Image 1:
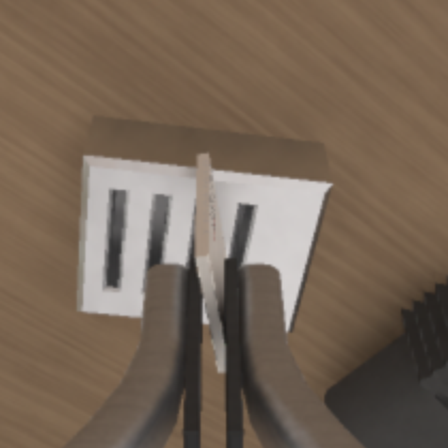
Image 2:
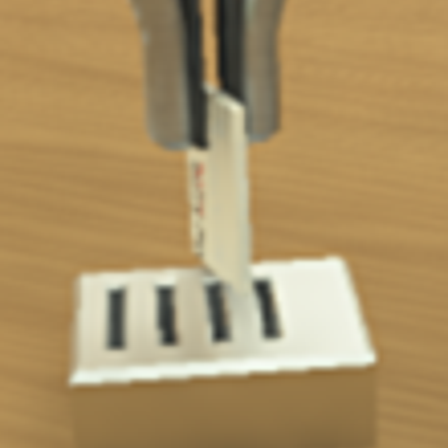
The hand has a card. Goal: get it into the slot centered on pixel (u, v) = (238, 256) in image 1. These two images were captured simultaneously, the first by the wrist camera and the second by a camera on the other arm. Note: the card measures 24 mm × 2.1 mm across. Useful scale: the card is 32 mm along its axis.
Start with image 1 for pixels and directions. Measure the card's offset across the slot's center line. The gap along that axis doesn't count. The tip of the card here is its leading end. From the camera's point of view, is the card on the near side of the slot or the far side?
The near side.
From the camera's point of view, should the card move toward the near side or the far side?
Toward the far side.
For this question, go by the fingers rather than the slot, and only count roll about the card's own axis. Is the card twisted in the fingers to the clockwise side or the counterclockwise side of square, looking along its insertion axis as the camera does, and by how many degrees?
the counterclockwise side, 9 degrees
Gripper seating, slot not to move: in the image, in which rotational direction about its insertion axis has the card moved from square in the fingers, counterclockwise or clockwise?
Counterclockwise
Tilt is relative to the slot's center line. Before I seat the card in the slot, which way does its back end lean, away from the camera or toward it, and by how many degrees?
Toward the camera, by 3 degrees.
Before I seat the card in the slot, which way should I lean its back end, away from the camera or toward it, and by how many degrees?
Away from the camera, by 3 degrees.
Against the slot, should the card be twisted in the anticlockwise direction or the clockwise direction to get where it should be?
clockwise
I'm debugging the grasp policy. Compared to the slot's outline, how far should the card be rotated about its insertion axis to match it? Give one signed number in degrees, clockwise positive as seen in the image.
16°
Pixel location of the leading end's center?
(212, 208)
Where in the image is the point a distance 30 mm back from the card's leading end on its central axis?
(213, 309)
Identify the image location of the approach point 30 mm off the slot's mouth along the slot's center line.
(242, 366)
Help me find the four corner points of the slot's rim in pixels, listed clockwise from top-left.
(241, 206), (254, 207), (235, 301), (223, 300)
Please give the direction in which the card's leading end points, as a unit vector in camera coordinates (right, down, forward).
[0.00, -0.56, 0.83]
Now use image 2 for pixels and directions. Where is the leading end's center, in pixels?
(222, 273)
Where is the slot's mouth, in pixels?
(267, 305)
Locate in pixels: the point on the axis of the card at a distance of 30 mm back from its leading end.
(213, 101)
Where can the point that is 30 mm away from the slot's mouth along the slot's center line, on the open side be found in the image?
(260, 132)
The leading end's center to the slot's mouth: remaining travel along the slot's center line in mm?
1.1 mm
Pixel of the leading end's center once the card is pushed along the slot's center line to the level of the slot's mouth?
(222, 279)
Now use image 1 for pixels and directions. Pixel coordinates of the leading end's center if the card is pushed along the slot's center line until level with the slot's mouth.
(212, 205)
